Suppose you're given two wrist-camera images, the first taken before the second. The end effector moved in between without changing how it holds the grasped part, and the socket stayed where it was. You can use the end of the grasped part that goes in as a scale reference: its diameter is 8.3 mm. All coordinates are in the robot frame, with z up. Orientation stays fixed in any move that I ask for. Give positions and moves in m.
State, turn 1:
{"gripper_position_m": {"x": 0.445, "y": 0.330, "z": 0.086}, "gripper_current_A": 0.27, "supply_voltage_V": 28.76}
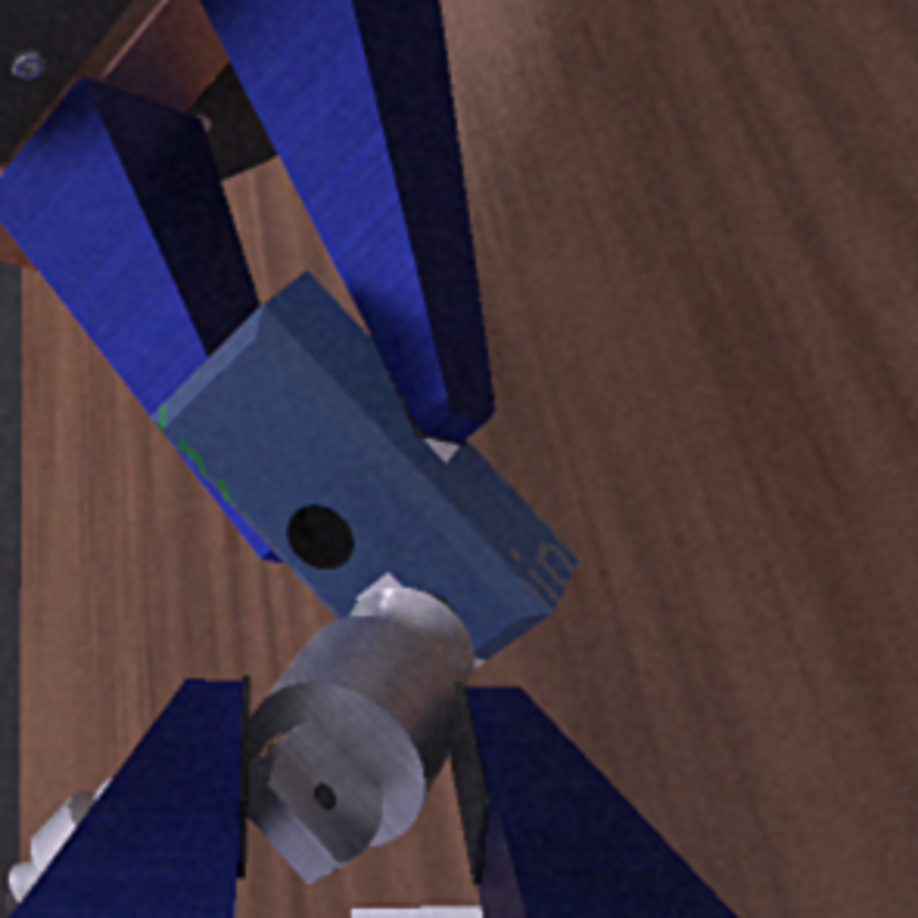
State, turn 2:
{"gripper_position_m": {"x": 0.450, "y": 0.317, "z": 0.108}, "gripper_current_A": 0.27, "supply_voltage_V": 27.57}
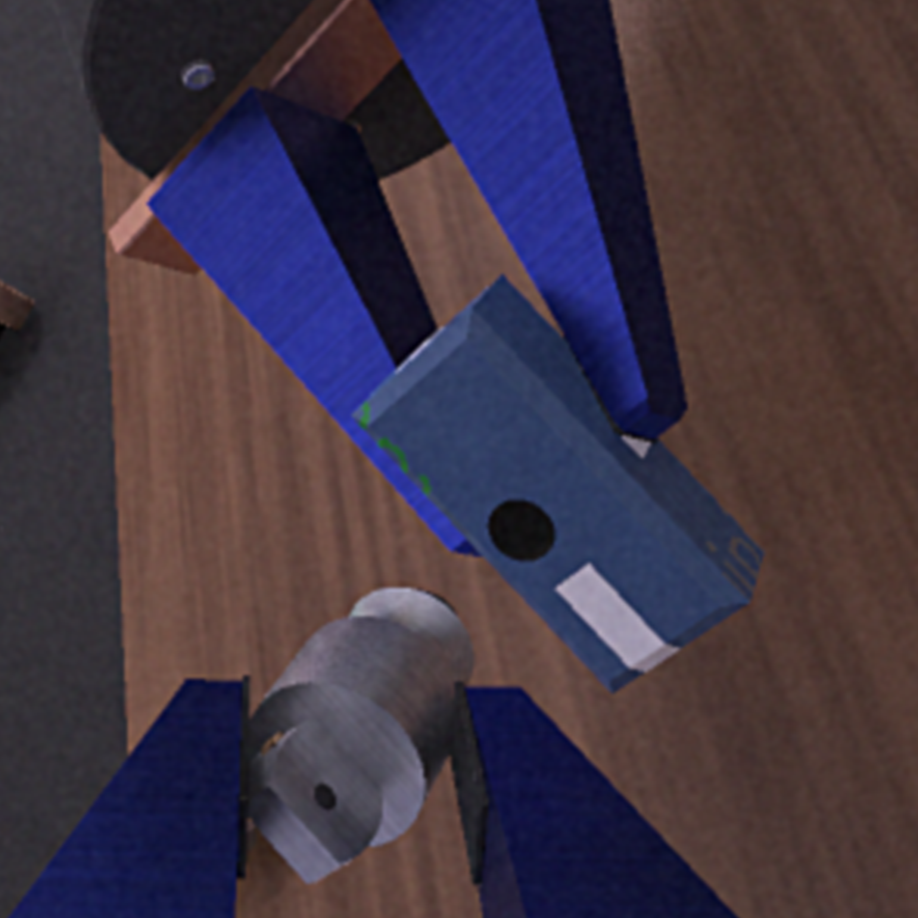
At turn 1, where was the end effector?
{"x": 0.445, "y": 0.330, "z": 0.086}
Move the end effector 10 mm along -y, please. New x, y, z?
{"x": 0.450, "y": 0.307, "z": 0.108}
